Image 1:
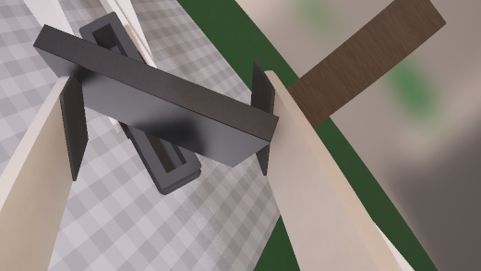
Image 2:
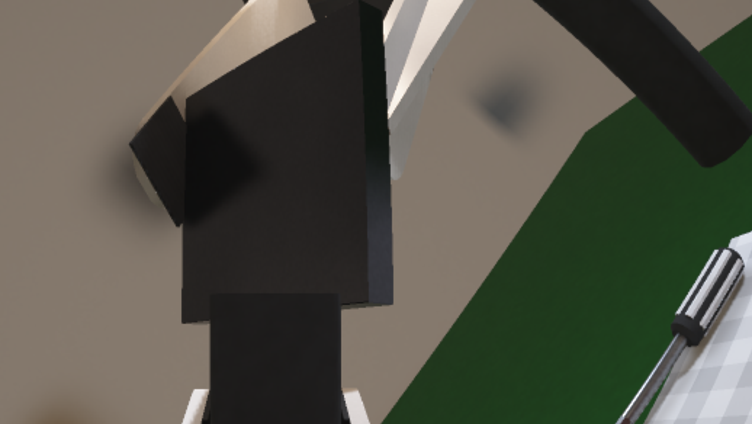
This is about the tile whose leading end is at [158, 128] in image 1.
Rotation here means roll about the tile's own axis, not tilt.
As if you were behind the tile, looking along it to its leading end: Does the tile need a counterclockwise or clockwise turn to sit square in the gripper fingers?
Counterclockwise
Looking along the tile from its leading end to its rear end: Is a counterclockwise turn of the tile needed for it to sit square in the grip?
No
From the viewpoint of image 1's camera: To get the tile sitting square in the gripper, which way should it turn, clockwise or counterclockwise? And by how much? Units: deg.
Counterclockwise, 24 degrees
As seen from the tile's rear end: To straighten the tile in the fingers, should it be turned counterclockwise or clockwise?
Counterclockwise
